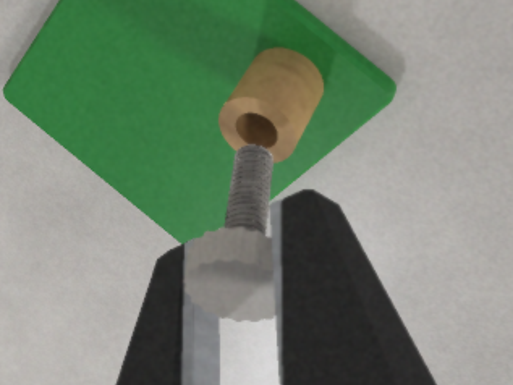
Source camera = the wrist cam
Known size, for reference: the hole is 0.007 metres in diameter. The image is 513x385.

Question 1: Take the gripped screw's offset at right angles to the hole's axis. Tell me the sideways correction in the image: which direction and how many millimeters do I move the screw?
Left, 1.7 mm
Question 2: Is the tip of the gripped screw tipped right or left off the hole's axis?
left
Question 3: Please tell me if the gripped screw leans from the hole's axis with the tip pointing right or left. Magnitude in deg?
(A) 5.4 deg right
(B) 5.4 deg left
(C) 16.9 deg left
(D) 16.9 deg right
C
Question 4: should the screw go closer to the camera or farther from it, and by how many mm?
closer to the camera, 0.9 mm
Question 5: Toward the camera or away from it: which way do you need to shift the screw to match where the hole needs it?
Toward
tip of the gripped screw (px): (254, 156)
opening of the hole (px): (256, 130)
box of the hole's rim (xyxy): [235, 112, 277, 148]
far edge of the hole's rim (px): (248, 144)
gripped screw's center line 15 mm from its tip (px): (243, 239)
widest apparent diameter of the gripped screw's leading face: 38 px
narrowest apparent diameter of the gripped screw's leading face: 25 px
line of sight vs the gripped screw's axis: 49.4 deg
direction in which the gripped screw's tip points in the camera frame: [0.17, -0.64, 0.75]
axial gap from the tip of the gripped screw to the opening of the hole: 4.2 mm
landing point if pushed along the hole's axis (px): (263, 139)
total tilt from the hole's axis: 16.9 deg
